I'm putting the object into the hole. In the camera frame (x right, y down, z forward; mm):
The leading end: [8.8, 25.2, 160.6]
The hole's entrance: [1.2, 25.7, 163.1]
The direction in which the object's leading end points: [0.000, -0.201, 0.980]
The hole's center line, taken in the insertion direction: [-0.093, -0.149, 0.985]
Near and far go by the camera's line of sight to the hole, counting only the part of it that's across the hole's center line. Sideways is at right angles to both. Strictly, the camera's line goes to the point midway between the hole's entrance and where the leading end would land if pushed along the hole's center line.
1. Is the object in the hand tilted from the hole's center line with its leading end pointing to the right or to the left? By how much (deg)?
Right, 6 degrees

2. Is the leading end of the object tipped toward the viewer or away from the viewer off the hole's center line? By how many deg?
Toward, 1 degree

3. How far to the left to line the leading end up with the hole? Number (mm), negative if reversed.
7
